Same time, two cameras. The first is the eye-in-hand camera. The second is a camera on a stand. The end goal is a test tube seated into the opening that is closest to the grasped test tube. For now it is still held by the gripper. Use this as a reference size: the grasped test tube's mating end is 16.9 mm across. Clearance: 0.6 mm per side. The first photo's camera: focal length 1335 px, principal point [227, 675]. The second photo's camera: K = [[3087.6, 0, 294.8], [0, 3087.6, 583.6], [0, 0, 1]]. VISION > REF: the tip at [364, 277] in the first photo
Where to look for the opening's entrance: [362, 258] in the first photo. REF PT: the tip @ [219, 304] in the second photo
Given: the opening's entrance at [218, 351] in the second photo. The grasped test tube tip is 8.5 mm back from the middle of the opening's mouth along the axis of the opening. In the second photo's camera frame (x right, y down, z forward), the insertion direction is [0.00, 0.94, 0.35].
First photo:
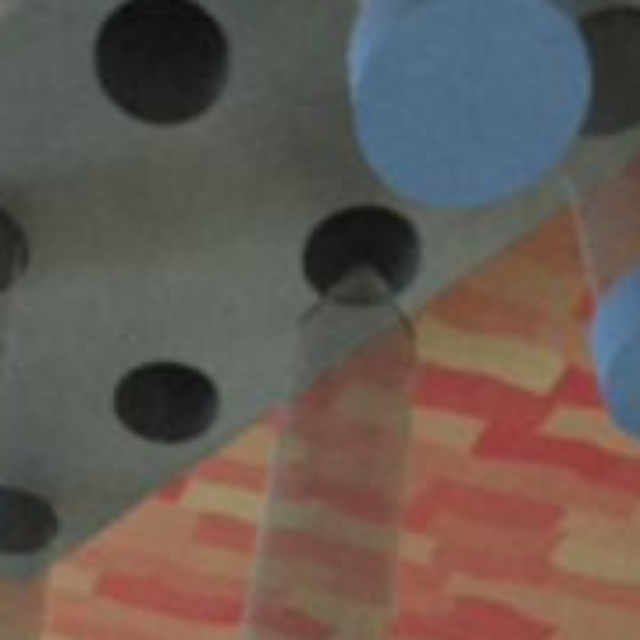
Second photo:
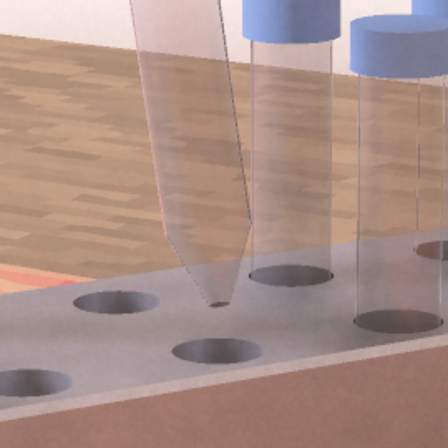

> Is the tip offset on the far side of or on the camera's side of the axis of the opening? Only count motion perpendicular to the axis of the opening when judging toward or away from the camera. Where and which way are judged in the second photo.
Far side
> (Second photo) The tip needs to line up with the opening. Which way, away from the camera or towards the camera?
Towards
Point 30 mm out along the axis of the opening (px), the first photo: [374, 394]
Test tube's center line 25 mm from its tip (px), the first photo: [348, 395]
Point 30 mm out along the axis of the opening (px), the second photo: [217, 198]
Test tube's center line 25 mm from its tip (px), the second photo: [200, 177]
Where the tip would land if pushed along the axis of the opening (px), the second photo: [219, 346]
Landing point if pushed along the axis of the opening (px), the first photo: [361, 241]
